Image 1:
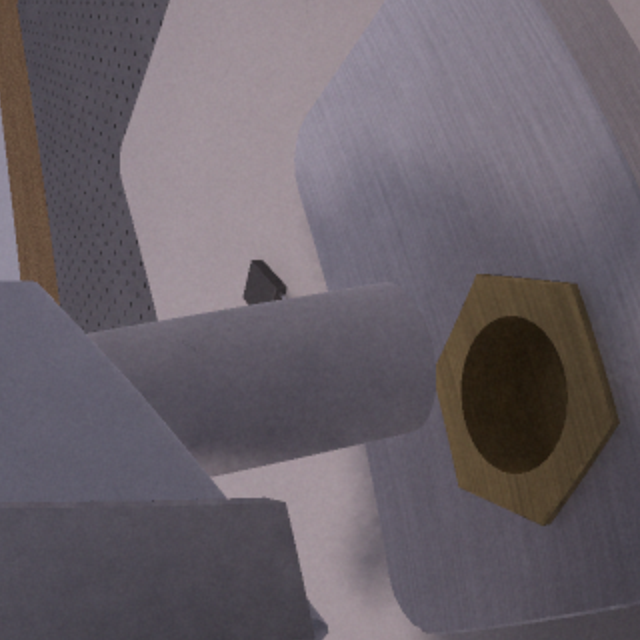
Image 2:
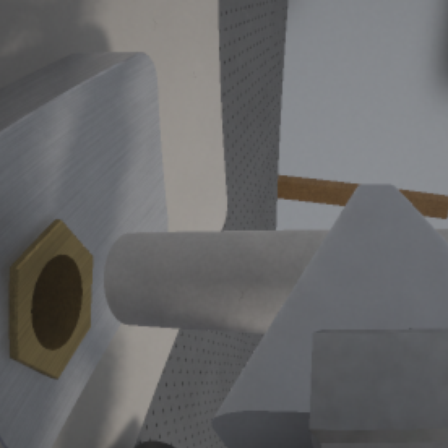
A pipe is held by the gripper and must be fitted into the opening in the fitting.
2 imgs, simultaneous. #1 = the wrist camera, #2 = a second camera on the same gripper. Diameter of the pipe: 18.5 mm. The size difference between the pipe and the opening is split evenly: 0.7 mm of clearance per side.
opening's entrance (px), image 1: [510, 395]
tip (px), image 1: [396, 357]
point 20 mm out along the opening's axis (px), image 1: [394, 404]
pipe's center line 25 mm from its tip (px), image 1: [208, 394]
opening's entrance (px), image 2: [58, 302]
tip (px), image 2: [131, 278]
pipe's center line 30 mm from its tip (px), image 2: [270, 282]
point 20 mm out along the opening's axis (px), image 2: [143, 318]
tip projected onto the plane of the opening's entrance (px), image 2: [70, 269]
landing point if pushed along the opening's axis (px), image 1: [480, 354]

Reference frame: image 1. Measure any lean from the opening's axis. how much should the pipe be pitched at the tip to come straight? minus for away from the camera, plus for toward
-9.4°

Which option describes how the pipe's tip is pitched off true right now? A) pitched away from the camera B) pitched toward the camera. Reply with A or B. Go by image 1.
B

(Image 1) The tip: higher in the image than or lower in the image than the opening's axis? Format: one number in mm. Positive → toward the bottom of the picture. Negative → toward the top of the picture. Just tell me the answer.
-5

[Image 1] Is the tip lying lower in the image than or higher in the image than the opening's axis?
higher

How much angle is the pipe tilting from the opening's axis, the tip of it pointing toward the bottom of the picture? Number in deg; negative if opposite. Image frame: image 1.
-7.5

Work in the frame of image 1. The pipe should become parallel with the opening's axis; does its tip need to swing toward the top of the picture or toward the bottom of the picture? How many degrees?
down, 7.5 degrees

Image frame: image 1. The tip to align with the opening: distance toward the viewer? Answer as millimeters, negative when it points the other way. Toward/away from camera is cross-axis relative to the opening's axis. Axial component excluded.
6

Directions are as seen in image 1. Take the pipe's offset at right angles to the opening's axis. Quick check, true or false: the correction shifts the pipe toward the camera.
True
